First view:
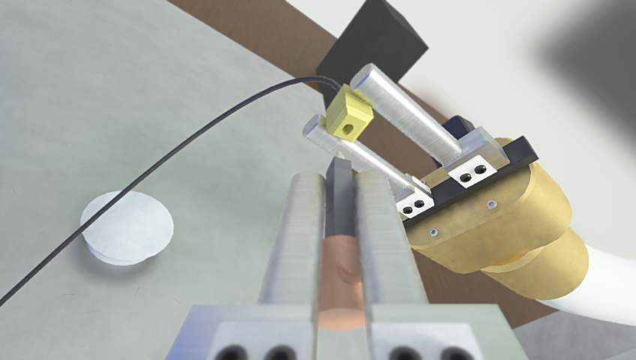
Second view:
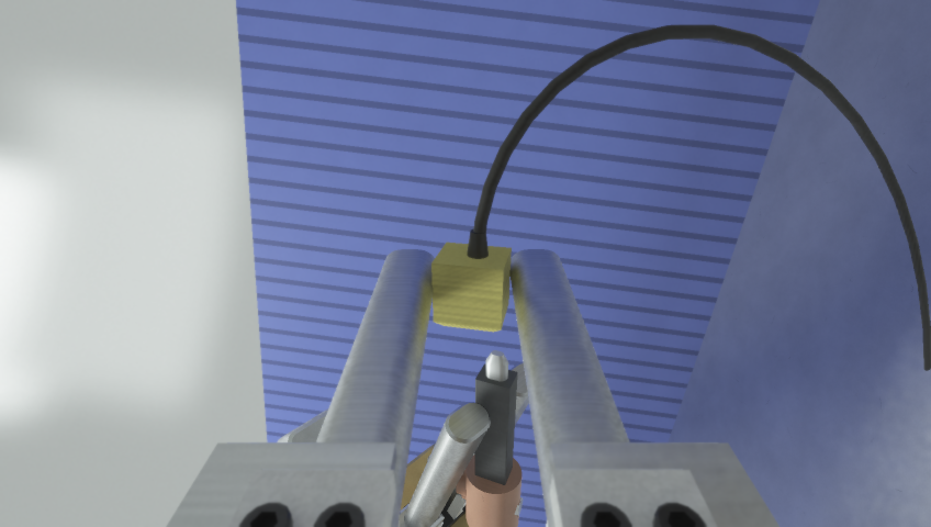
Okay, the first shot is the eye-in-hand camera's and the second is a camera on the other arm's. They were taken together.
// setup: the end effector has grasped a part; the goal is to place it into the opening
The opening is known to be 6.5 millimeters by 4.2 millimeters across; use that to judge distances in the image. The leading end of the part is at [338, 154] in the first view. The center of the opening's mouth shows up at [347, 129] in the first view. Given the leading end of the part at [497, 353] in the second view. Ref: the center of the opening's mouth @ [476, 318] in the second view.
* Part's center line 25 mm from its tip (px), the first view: [339, 201]
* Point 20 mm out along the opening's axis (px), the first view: [350, 163]
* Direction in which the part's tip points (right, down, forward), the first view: [0.02, -0.74, 0.67]
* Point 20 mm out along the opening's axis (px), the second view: [475, 381]
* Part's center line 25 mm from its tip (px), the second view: [495, 423]
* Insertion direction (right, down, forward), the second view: [0.01, -0.91, -0.41]
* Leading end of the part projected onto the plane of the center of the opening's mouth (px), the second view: [498, 317]
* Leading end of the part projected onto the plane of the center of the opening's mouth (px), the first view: [337, 136]
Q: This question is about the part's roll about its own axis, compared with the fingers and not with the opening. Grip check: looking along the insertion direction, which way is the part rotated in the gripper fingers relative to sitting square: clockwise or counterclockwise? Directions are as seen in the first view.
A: Clockwise
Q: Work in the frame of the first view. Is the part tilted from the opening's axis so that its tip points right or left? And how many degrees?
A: 1° right
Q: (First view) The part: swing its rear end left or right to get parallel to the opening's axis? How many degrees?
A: 1° right
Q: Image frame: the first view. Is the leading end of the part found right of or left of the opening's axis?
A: Left
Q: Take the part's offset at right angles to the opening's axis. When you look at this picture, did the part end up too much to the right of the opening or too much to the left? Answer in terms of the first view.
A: left
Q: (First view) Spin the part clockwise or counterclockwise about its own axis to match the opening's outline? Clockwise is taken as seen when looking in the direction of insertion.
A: Clockwise
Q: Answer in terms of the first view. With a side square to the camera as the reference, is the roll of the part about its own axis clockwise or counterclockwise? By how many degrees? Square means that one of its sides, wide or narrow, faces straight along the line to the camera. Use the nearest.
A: 21° clockwise
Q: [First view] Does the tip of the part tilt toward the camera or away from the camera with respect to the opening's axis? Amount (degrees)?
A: 1° away
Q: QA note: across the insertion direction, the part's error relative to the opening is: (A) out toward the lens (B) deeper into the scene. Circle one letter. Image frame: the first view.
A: B
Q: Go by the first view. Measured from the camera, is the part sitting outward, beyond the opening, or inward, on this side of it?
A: Outward
